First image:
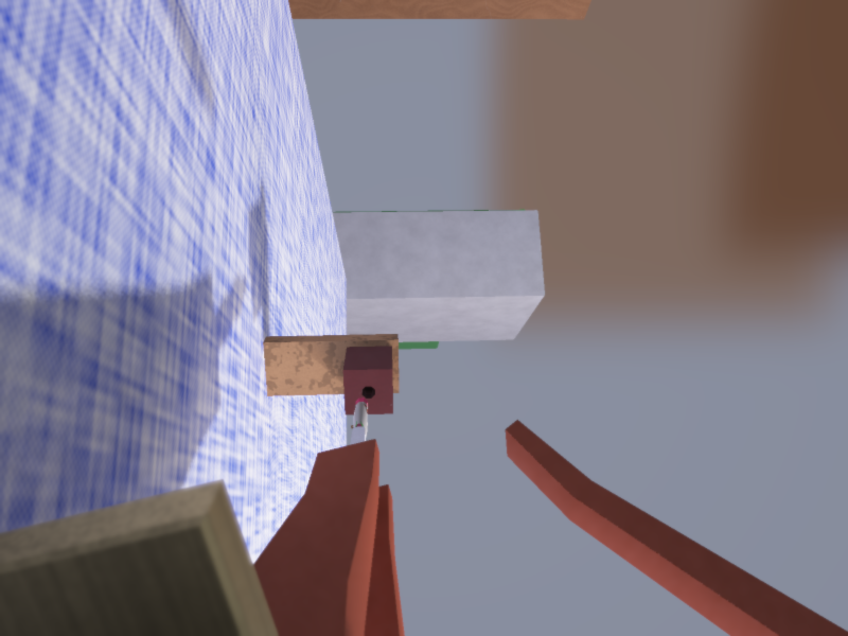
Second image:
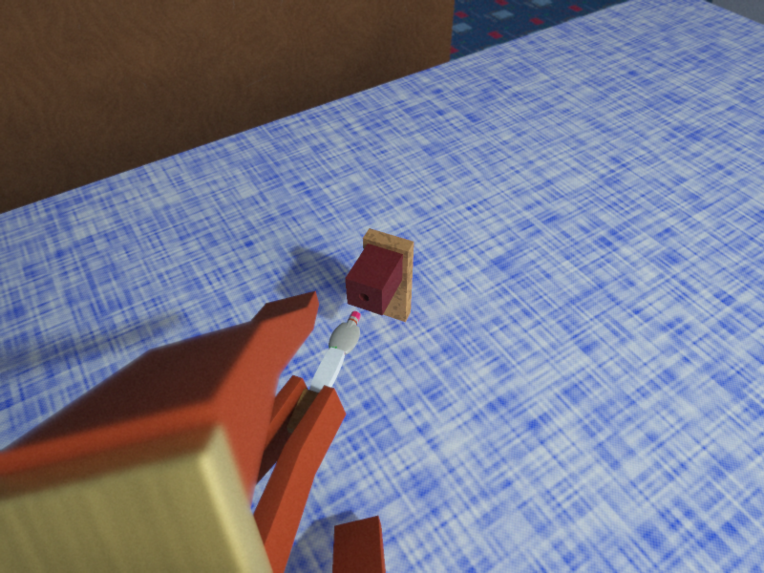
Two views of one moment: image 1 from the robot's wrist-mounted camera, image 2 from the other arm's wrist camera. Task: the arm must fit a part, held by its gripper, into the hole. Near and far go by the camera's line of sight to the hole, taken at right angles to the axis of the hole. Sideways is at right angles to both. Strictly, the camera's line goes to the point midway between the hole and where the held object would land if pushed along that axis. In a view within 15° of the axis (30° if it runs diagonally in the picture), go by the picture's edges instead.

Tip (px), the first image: (361, 402)
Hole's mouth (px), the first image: (368, 392)
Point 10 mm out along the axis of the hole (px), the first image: (367, 405)
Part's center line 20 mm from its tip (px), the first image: (359, 436)
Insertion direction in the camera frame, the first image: [-0.05, -0.31, 0.95]
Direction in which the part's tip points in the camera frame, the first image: [-0.05, -0.37, 0.93]
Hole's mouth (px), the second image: (363, 297)
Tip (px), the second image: (356, 314)
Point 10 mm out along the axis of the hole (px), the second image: (353, 315)
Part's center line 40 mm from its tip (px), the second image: (314, 398)
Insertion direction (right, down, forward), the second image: [0.40, -0.70, 0.59]
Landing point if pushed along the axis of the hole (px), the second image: (364, 300)
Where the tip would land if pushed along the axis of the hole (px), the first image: (362, 392)
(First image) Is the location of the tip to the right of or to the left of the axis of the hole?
Left
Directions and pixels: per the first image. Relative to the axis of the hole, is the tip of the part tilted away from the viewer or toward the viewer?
Toward
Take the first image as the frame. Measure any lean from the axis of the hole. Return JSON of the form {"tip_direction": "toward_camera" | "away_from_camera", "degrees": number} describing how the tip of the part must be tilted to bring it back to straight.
{"tip_direction": "away_from_camera", "degrees": 4}
